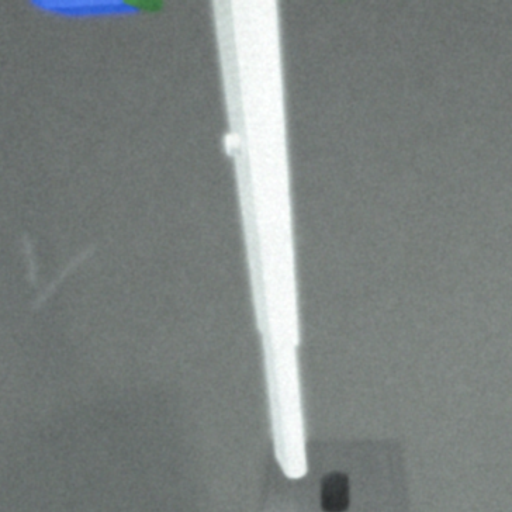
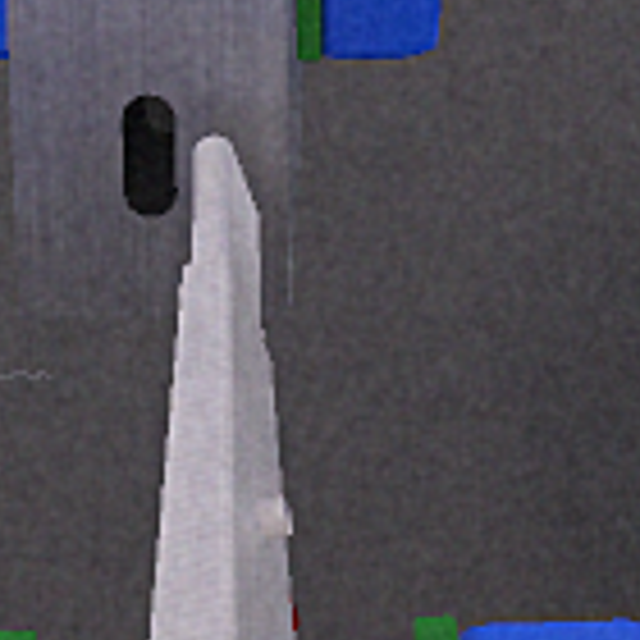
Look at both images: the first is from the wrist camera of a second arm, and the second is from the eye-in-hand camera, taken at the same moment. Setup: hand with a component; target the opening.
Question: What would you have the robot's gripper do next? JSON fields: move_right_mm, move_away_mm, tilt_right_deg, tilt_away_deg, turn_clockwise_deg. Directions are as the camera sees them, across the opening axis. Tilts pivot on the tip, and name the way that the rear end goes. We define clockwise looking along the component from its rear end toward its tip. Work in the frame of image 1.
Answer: {"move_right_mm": 3.8, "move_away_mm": -0.4, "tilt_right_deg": 3, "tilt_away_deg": -7, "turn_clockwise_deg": 17}
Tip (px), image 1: [290, 463]
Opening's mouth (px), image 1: [334, 491]
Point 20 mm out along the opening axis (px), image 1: [331, 274]
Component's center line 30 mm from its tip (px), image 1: [250, 78]
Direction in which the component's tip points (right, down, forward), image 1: [0.05, 0.91, 0.42]
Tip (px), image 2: [226, 183]
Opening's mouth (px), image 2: [149, 156]
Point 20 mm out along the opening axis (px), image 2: [105, 339]
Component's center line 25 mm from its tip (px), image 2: [228, 517]
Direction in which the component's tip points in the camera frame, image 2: [-0.06, -0.40, 0.92]
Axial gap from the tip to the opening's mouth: 3 mm
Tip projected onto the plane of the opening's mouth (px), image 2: [229, 161]
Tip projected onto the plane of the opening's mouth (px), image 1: [292, 490]
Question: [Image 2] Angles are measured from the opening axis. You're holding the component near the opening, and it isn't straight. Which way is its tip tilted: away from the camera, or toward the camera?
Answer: toward
